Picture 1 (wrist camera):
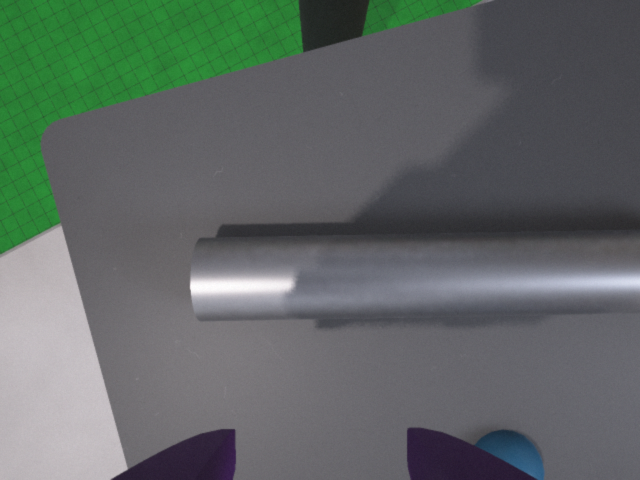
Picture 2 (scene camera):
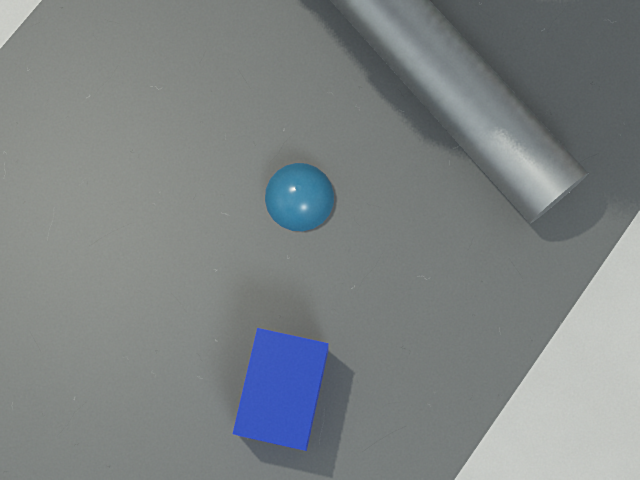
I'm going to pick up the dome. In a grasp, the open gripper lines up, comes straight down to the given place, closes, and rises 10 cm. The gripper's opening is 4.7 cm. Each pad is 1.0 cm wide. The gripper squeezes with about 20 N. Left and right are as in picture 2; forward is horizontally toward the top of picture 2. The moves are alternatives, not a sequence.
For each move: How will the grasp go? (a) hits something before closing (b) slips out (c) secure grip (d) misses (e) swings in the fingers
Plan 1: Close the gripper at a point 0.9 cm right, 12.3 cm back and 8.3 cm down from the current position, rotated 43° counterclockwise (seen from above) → d
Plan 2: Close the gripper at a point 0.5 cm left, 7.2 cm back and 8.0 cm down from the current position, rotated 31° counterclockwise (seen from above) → a
